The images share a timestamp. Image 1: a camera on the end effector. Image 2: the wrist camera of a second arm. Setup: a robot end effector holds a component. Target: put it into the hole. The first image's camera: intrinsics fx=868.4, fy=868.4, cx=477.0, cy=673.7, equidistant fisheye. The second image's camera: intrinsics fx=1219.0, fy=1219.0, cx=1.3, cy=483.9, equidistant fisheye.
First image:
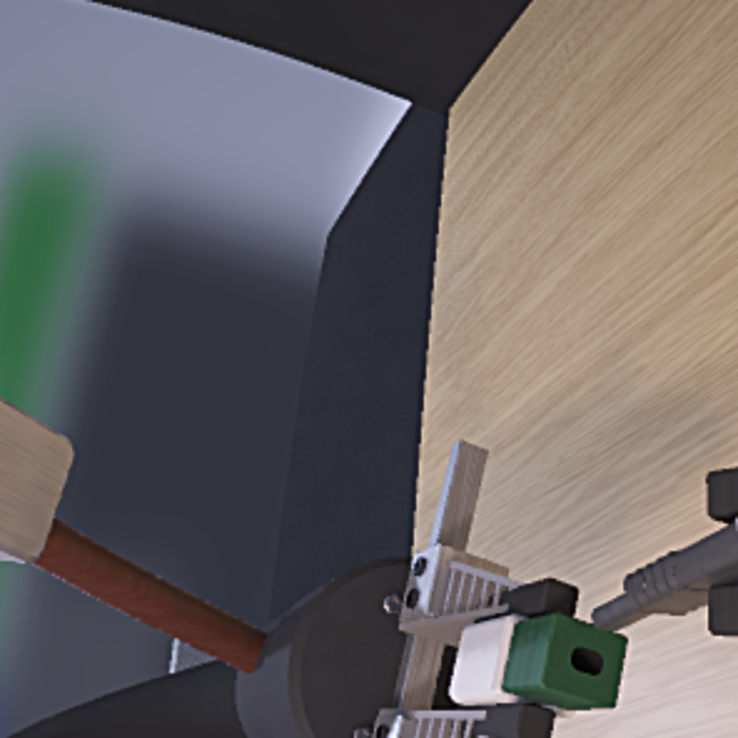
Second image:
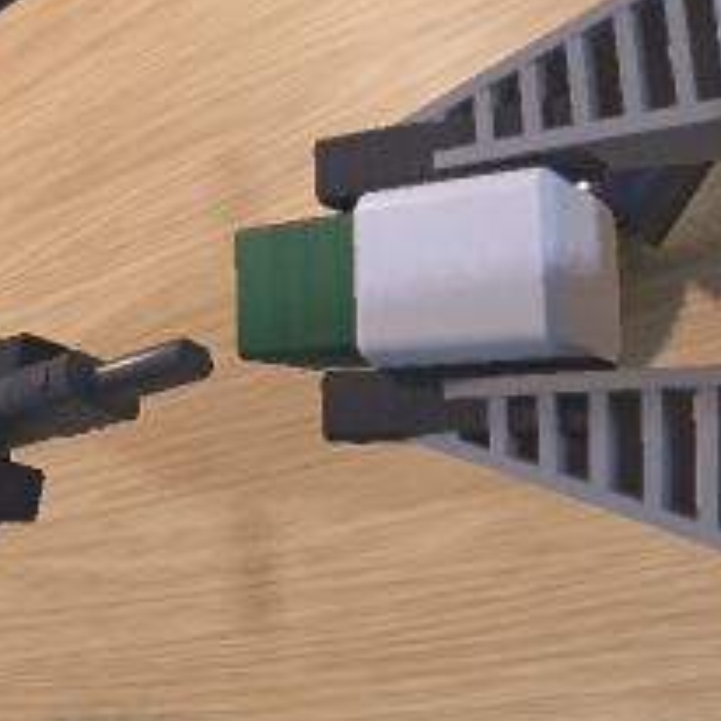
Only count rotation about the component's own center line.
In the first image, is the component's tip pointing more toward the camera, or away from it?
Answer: away
